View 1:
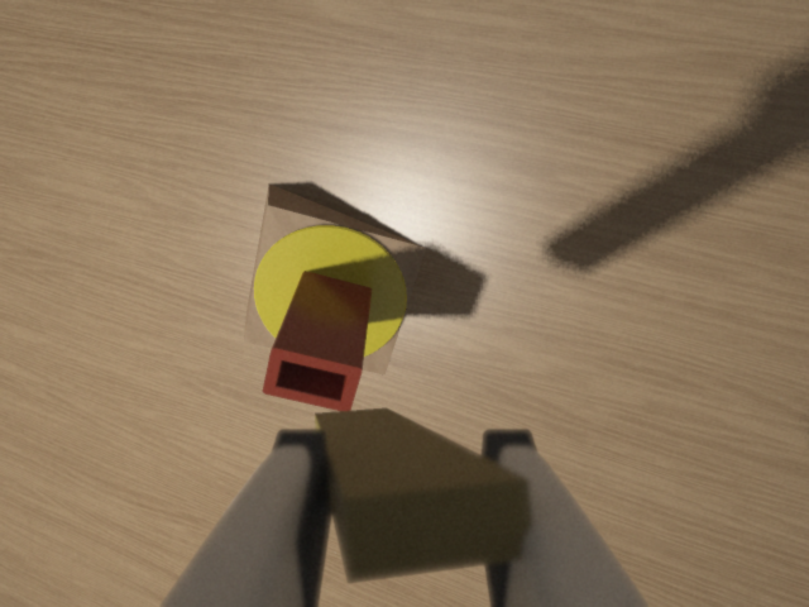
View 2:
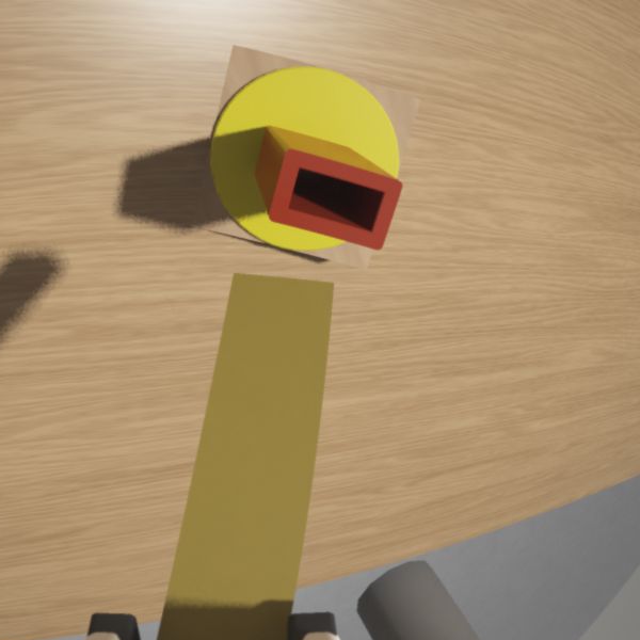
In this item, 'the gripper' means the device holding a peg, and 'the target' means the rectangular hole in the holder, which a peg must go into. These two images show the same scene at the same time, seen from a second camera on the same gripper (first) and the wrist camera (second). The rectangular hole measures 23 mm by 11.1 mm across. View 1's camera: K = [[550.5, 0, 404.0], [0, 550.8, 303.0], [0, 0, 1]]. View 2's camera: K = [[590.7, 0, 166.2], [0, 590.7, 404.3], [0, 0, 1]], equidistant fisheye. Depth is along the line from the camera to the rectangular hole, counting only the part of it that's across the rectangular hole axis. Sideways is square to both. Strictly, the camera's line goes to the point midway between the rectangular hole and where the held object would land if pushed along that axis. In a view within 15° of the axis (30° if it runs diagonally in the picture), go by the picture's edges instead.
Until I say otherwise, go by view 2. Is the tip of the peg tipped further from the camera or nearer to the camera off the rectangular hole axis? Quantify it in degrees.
Nearer, 25.7 degrees
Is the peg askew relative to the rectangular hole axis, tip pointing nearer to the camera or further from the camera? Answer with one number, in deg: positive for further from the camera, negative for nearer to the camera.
-25.7
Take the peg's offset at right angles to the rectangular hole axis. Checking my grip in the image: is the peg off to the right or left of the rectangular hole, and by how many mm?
Left, 20 mm
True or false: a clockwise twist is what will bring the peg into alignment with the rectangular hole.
True
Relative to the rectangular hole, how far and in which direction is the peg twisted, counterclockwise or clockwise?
It's twisted 16.0° counterclockwise.
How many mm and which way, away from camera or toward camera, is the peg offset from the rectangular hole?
1 mm away from the camera.
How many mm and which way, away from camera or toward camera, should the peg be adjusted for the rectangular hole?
1 mm toward the camera.
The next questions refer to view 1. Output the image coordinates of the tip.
[351, 425]
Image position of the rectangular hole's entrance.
[311, 381]
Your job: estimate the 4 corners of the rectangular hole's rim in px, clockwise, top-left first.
[281, 360], [347, 376], [340, 401], [276, 386]
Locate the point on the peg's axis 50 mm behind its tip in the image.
[377, 454]
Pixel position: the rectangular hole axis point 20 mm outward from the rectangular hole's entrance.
[302, 418]
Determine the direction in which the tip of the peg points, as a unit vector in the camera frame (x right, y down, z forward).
[-0.19, 0.11, 0.98]
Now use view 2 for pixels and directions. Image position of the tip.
[283, 289]
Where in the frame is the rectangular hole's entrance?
[336, 200]
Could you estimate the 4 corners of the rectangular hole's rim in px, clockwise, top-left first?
[299, 168], [384, 192], [371, 232], [287, 209]
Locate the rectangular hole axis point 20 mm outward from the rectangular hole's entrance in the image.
[352, 219]
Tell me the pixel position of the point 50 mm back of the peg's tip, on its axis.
[244, 531]
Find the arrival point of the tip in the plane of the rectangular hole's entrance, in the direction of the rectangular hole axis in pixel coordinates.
[270, 240]
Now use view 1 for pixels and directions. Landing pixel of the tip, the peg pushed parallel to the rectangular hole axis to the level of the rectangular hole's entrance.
[361, 355]
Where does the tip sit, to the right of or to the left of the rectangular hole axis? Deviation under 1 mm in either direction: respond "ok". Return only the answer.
Right
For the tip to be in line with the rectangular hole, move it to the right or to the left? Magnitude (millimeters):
Left, 15 mm
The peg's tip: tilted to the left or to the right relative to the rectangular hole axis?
Left
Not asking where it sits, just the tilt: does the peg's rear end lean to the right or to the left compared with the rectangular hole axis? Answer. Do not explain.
Right
